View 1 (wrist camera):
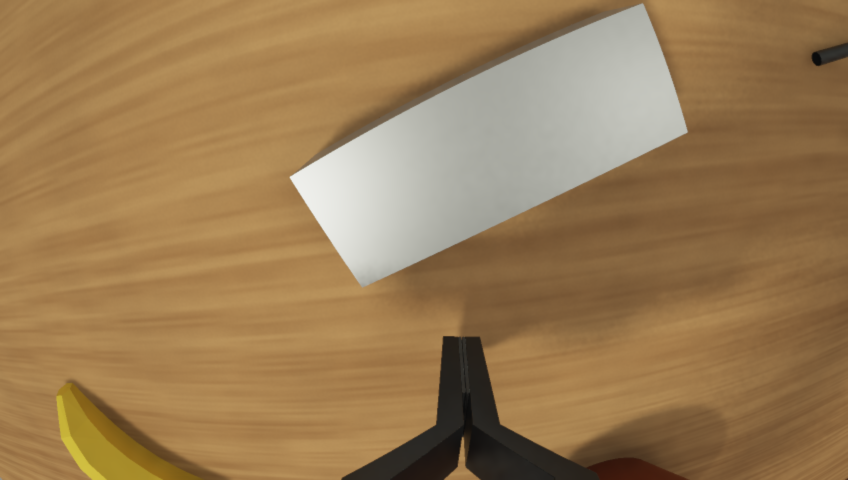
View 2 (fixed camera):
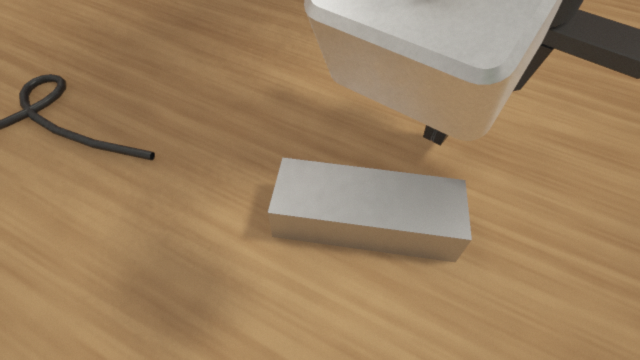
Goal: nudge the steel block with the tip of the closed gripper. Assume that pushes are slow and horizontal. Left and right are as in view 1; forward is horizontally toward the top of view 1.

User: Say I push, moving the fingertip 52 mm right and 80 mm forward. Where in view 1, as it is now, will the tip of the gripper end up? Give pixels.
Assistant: (686, 75)

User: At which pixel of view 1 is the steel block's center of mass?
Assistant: (492, 137)

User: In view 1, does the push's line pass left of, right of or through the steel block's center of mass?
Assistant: Right of it

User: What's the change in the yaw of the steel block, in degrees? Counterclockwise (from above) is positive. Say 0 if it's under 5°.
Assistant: 15
